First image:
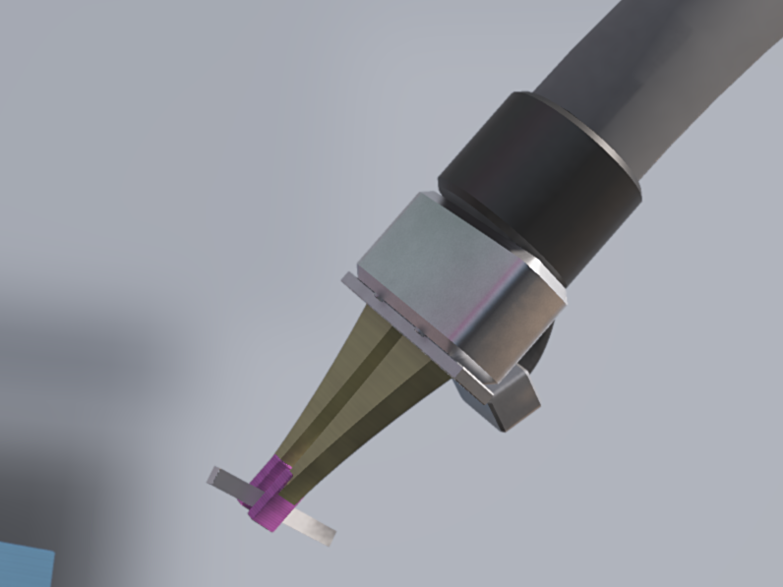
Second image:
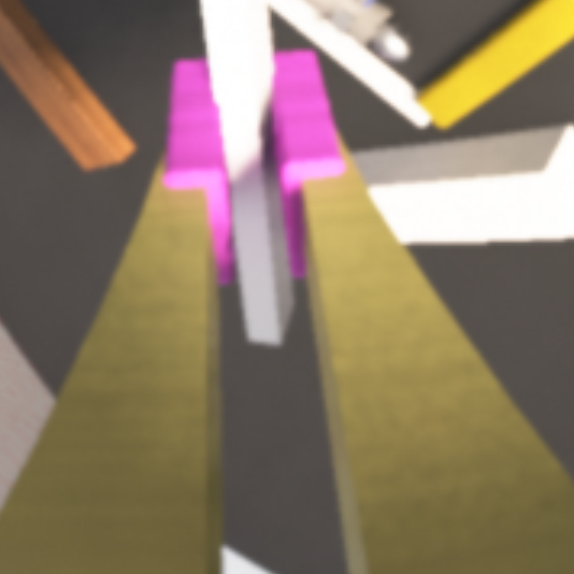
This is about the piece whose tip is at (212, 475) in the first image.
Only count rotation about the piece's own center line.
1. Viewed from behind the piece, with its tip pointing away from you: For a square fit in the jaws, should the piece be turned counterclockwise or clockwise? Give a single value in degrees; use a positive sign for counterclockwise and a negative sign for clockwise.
18
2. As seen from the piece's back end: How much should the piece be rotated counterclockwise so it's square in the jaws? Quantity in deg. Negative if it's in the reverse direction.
18
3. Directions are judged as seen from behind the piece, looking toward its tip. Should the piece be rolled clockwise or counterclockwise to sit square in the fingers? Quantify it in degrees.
18 degrees counterclockwise
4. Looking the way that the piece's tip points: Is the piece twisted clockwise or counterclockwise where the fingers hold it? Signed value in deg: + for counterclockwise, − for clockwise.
-18
